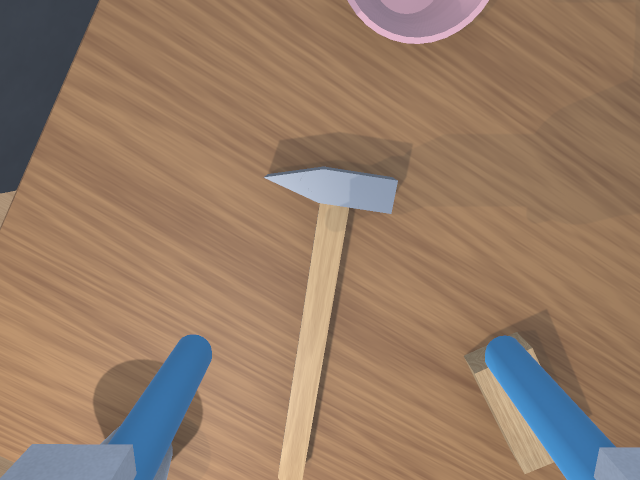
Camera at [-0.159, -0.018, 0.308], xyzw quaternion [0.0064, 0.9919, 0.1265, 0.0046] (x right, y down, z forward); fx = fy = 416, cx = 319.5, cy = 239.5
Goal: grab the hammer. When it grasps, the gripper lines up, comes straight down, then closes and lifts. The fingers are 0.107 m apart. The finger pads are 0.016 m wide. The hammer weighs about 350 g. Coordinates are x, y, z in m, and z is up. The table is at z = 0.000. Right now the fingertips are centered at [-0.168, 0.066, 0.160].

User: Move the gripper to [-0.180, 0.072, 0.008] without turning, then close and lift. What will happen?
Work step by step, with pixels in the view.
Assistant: Open fingertips: [280, 255] and [423, 255]
Their height above the table: 0.008 m
Way in: clear.
The fingers overlap it by 0.009 m from their tips.
Width at the pads: 0.021 m
Once gripped, the pads press on it about 5° from head-on.
Weight: about 350 g
Center of mass: [336, 214], 0.032 m horizontally from the middle of where it's gripped
The pads can hold that.
Answer: It's held firmly, and lifts cleanly.

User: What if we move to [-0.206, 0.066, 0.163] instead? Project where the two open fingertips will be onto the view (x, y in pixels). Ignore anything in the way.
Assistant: [307, 355] and [586, 356]

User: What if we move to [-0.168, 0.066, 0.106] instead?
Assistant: [239, 298] and [445, 299]
